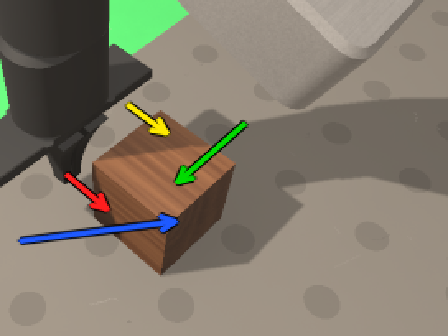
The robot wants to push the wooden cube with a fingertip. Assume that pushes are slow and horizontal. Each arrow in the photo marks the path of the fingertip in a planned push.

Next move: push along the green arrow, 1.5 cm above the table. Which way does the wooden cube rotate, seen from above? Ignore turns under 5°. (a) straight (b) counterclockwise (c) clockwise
a
